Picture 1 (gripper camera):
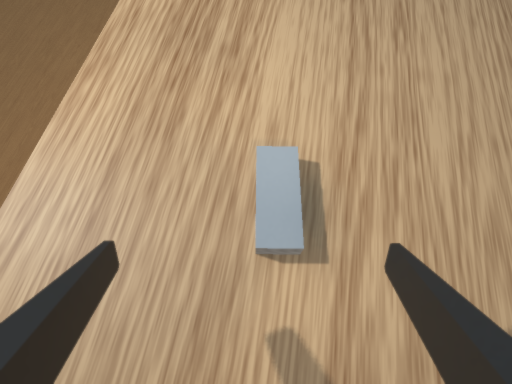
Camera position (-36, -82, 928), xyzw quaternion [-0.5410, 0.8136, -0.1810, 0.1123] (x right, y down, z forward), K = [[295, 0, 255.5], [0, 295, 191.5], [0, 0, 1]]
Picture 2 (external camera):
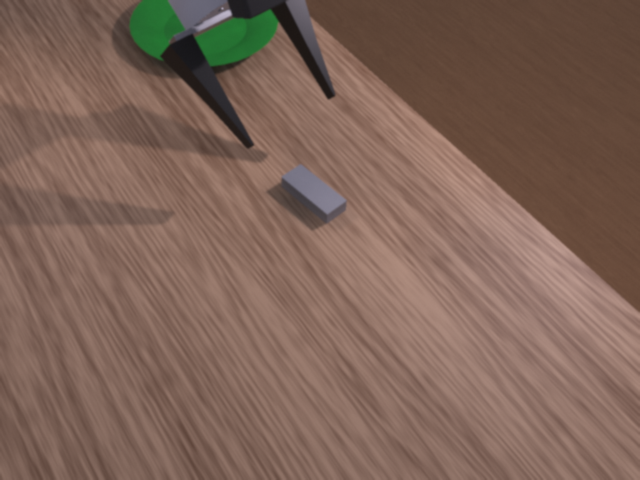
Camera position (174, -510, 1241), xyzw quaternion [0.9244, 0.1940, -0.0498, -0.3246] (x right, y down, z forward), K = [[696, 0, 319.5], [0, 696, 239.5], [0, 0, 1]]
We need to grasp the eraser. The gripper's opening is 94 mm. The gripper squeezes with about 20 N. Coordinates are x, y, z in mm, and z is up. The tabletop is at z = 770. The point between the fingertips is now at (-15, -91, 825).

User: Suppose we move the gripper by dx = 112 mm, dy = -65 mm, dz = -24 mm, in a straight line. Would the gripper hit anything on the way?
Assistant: No
